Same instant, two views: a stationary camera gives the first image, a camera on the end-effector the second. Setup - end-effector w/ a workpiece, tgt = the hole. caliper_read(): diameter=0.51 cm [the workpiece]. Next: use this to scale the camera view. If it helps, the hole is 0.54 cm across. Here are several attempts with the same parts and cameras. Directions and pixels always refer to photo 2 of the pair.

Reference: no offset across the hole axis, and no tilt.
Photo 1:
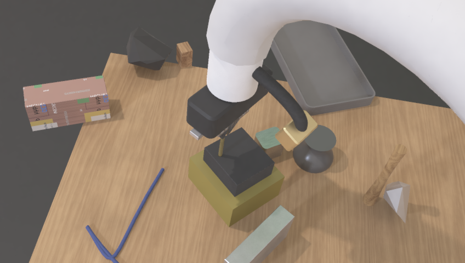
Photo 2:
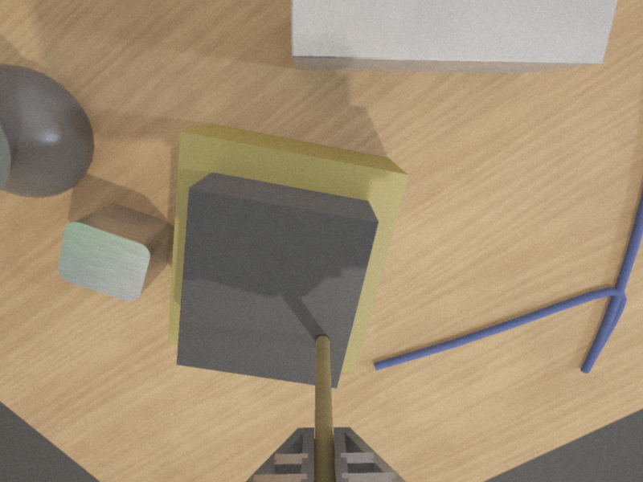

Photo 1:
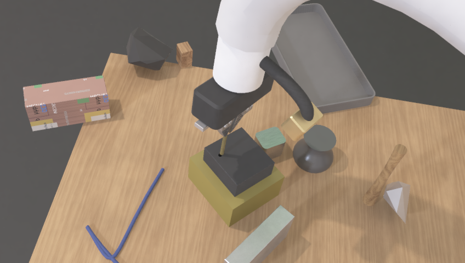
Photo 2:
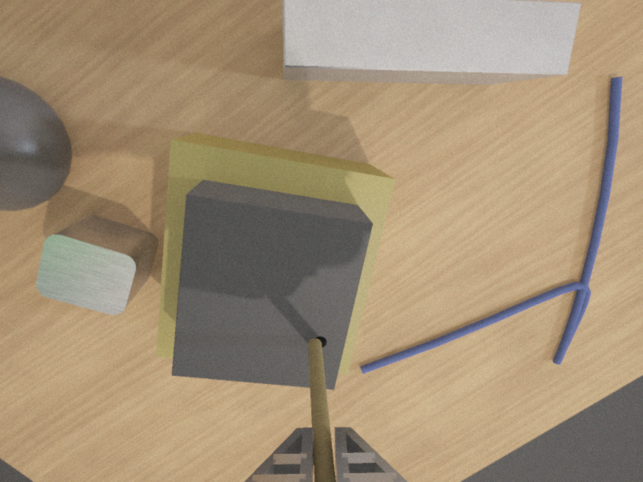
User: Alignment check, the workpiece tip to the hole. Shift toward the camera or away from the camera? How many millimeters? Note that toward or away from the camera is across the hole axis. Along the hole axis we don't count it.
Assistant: Away, 1 mm
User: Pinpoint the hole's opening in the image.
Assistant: (319, 342)
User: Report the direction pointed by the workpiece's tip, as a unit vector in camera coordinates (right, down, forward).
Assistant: [-0.06, -0.32, 0.95]

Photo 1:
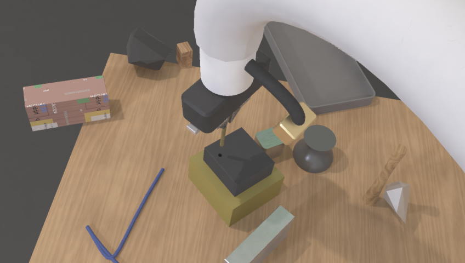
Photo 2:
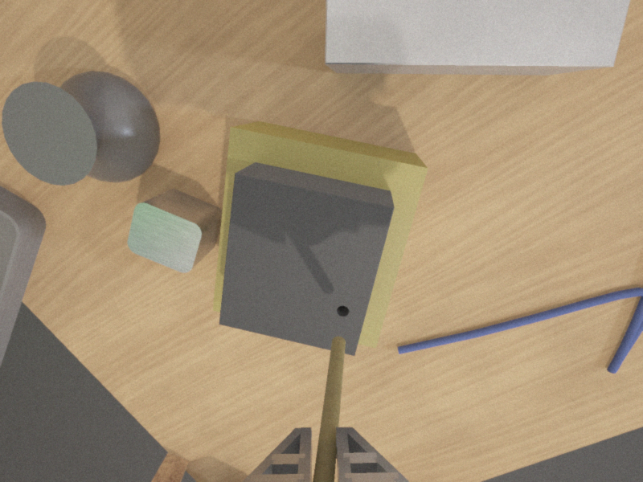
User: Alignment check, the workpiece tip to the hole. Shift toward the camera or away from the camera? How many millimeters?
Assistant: 0 mm
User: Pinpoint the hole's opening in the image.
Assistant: (342, 311)
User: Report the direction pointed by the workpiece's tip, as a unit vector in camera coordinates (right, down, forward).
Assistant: [0.11, -0.34, 0.93]

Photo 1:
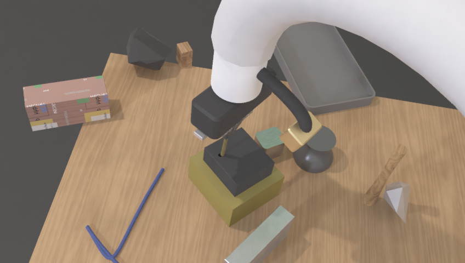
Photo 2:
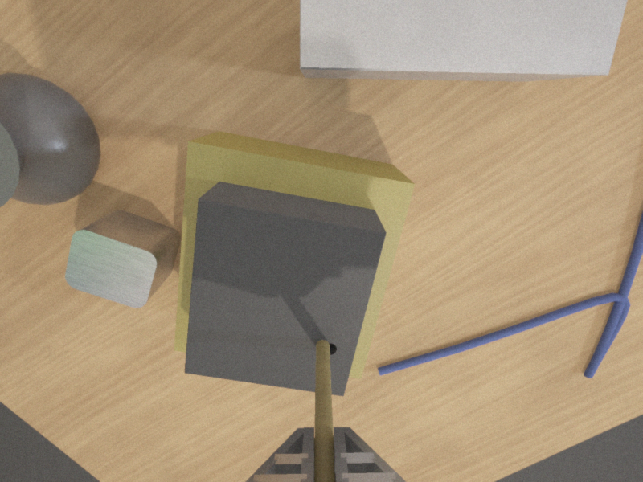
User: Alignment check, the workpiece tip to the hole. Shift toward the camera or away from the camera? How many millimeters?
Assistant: Away, 2 mm
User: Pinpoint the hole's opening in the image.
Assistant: (329, 349)
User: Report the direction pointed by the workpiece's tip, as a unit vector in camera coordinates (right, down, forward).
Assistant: [-0.01, -0.31, 0.95]

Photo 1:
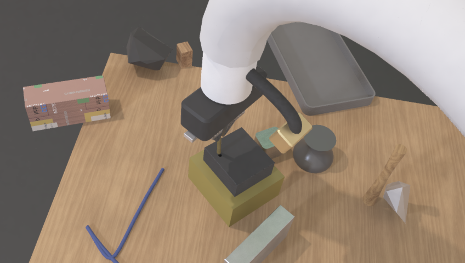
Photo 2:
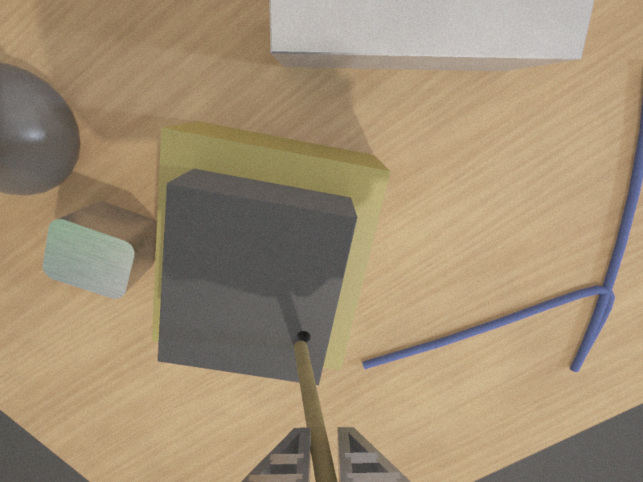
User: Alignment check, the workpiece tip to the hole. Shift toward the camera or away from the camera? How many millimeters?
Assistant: Toward, 4 mm
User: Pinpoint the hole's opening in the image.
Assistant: (303, 336)
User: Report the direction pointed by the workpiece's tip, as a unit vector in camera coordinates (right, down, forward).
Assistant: [-0.16, -0.30, 0.94]

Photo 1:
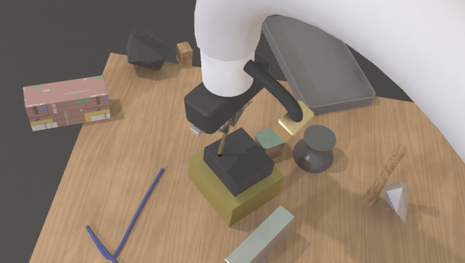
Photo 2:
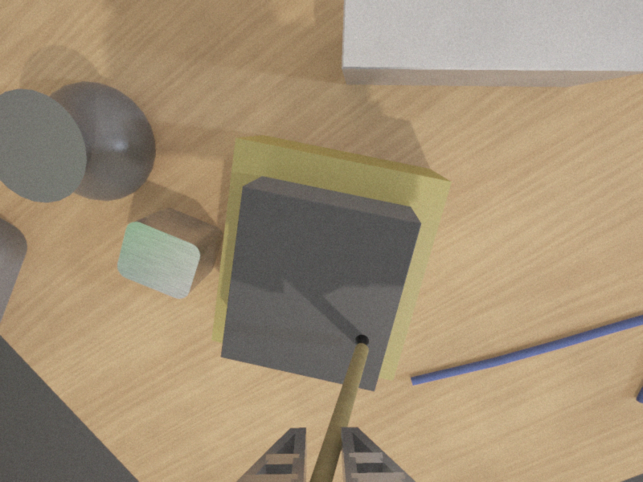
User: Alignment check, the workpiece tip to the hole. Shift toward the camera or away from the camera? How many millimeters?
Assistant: Toward, 1 mm
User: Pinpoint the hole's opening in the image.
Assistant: (361, 340)
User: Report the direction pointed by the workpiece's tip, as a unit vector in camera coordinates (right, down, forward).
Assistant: [0.26, -0.28, 0.92]
